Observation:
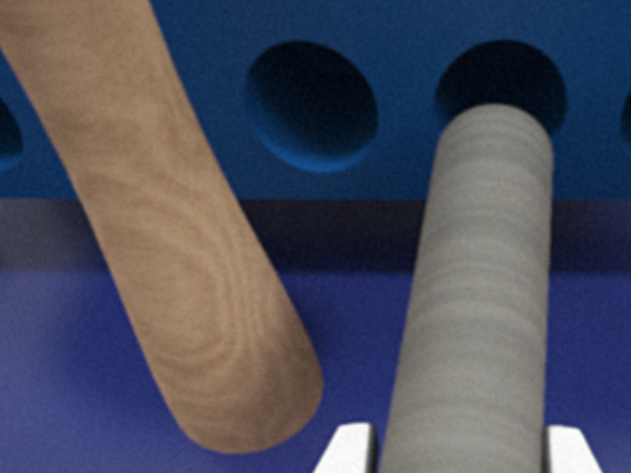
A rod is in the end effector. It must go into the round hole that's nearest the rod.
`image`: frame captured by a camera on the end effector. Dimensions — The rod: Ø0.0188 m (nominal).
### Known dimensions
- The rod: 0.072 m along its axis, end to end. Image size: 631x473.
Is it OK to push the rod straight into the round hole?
Not yet. Swing the rod's back end 5° to the right, pivoting on its leading end. Shift the rod 1.1 mm to the right and 3.6 mm toward the viewer. Then guide it straight in.
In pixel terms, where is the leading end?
(493, 163)
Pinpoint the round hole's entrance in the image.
(499, 112)
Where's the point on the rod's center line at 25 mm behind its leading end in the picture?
(481, 275)
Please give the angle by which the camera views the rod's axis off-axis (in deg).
35°
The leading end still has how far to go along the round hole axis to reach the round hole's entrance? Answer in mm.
7.5 mm
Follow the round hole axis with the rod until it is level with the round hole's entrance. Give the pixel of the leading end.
(493, 134)
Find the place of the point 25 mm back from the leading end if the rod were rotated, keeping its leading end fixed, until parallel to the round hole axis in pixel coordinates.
(495, 275)
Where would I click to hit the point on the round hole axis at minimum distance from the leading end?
(500, 141)
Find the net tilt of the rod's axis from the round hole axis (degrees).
5°
